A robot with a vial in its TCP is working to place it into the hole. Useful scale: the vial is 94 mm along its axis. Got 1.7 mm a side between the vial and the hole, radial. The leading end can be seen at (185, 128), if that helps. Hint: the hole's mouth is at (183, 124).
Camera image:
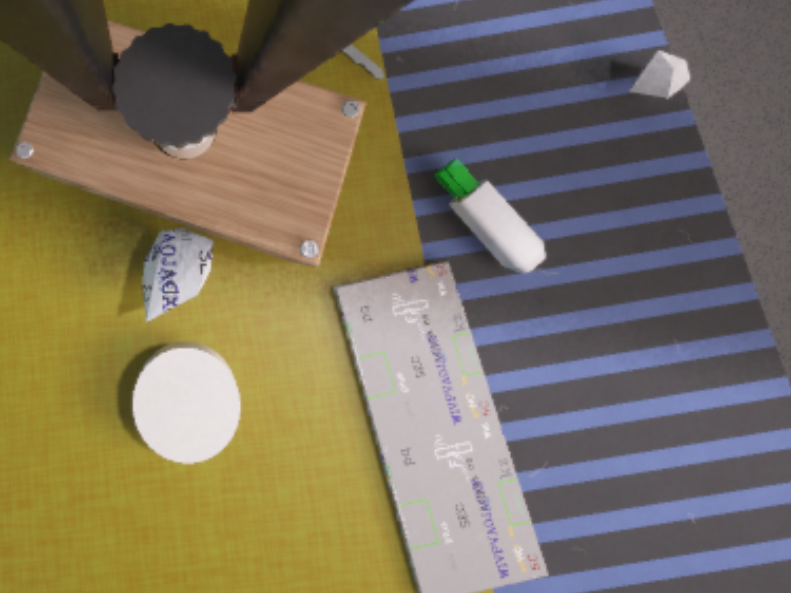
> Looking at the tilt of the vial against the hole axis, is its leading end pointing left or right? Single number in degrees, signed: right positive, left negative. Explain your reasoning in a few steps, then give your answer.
Leading end at (185, 128)
50 mm back along its center line: (180, 109)
If it were straight, that would be at (184, 99)
The difference has a component of 4.1 px left
At about 3.12 px/mm, that's 4.1 / 3.12 = 1.3 mm
Its back end leans asin(1.3 / 50) = 1° that way, so its leading end points right
Answer: 1
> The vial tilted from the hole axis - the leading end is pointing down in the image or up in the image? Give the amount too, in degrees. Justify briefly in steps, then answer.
Leading end at (185, 128)
50 mm back along its center line: (180, 109)
If it were straight, that would be at (184, 99)
The difference has a component of 10.7 px down in the image
At about 3.03 px/mm, that's 10.7 / 3.03 = 3.5 mm
Its back end leans asin(3.5 / 50) = 4° that way, so its leading end points up in the image
Answer: Up, 4 degrees
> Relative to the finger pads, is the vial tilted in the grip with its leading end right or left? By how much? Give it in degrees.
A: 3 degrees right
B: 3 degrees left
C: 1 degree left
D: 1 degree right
A
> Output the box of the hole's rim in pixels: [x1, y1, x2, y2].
[148, 91, 217, 158]
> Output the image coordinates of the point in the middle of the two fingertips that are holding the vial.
(174, 97)
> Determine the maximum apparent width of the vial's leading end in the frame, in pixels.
55 px
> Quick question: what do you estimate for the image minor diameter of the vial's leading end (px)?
54 px
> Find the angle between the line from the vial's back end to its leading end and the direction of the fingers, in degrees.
9 degrees
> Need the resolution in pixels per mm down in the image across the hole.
2.4
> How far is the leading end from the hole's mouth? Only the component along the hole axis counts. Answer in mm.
Can't tell exactly when looking along the axis: about 0 to 6 mm. A side view would settle it.
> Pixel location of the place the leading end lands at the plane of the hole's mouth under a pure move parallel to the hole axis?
(185, 128)
